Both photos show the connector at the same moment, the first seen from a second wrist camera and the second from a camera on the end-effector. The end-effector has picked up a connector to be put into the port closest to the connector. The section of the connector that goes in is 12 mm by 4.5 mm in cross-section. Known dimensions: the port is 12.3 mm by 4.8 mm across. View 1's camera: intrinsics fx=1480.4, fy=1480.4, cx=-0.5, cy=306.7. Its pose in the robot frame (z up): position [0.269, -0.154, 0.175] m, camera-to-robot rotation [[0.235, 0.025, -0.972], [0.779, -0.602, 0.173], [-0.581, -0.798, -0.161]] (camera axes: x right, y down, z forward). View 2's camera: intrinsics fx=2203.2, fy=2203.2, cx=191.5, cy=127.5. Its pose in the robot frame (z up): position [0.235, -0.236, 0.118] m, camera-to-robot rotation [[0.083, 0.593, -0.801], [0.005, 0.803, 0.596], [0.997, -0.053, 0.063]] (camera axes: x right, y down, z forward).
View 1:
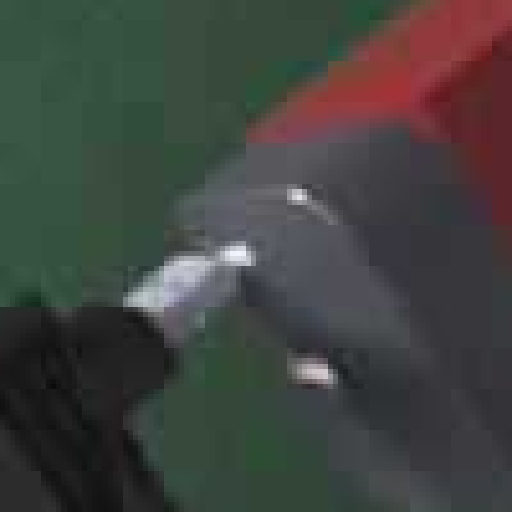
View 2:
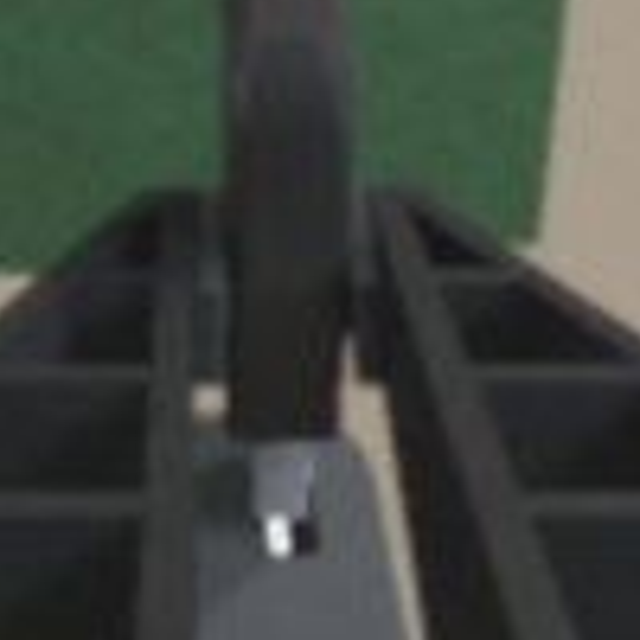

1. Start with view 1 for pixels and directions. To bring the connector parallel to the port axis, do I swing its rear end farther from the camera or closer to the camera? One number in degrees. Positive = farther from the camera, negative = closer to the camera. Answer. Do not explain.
3.0
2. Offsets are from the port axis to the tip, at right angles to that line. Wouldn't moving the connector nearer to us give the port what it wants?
Yes
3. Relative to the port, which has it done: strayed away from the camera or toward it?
away
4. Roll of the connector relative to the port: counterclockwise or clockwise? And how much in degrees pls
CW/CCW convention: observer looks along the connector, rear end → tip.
Clockwise, 4.7 degrees
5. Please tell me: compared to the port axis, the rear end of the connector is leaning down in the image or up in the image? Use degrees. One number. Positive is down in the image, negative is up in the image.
1.3
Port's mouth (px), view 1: [229, 257]
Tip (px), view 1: [211, 270]
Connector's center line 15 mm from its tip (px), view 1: [117, 348]
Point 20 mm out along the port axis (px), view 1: [100, 360]
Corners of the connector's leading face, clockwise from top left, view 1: [178, 254], [224, 257], [245, 288], [198, 283]
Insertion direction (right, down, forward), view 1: [0.78, -0.60, 0.17]
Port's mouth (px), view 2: [284, 501]
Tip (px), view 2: [278, 466]
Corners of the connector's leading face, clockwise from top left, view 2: [250, 414], [301, 413], [307, 521], [253, 521]
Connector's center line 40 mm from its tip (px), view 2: [285, 99]
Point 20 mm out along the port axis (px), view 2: [289, 324]
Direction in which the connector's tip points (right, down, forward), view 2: [0.01, 0.77, 0.64]
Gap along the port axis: 2.2 mm
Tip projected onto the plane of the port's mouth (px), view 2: [277, 485]
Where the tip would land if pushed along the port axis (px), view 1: [225, 259]
